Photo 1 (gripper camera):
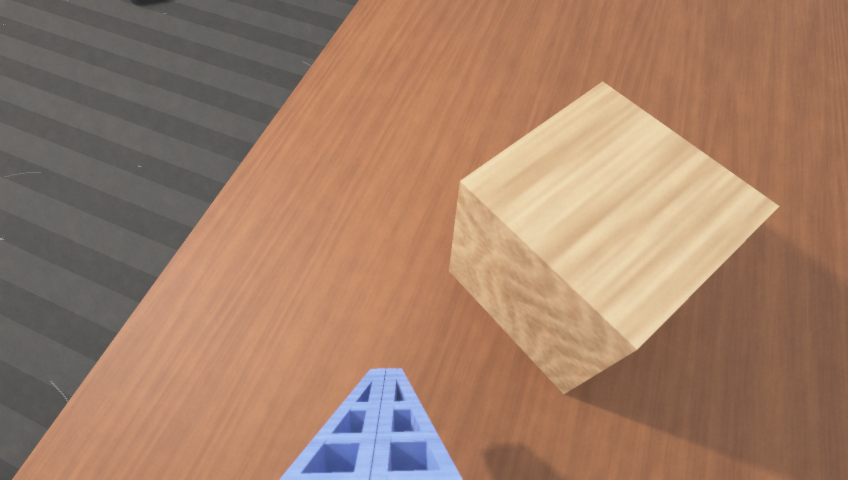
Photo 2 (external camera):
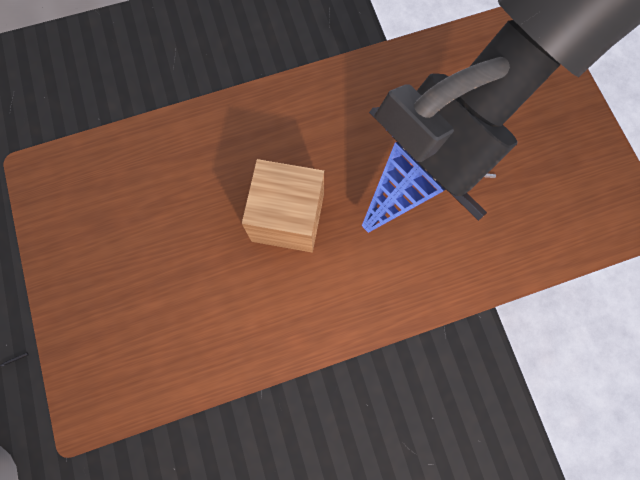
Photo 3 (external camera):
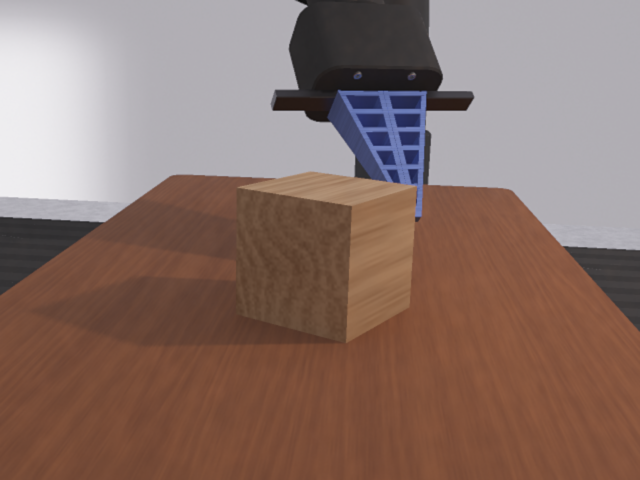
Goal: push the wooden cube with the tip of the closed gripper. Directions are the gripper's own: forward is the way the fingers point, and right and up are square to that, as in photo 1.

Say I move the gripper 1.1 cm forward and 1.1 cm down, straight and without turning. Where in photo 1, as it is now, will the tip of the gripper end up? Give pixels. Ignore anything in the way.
[390, 387]

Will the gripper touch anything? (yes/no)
no
